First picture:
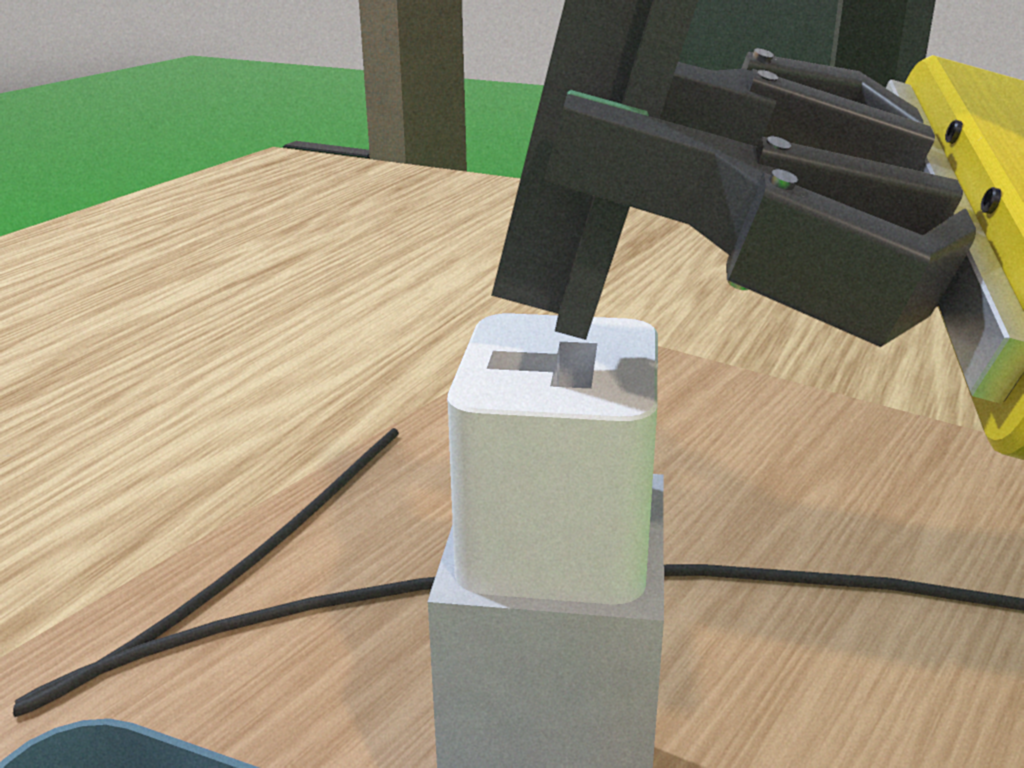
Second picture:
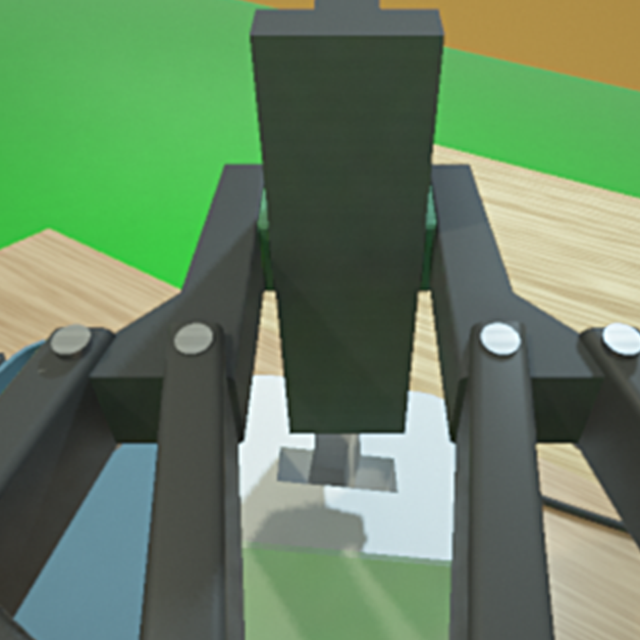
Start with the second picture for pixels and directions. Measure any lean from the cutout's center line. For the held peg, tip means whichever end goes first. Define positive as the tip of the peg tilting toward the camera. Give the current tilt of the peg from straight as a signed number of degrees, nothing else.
-16

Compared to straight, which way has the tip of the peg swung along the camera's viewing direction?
Away from the camera

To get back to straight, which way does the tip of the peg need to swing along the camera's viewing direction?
Toward the camera

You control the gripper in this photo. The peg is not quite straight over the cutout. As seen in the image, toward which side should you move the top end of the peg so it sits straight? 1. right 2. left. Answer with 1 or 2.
1

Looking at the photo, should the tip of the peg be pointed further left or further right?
It should be pointed further left.

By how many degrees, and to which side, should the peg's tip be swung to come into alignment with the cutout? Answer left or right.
7 degrees, left
